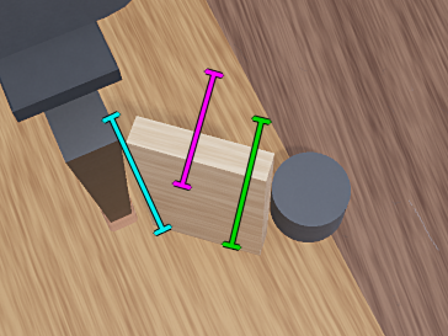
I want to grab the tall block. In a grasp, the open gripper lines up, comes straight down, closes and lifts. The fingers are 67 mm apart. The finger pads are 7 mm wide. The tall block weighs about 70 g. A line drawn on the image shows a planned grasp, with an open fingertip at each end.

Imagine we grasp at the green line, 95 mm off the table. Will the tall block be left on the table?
No.
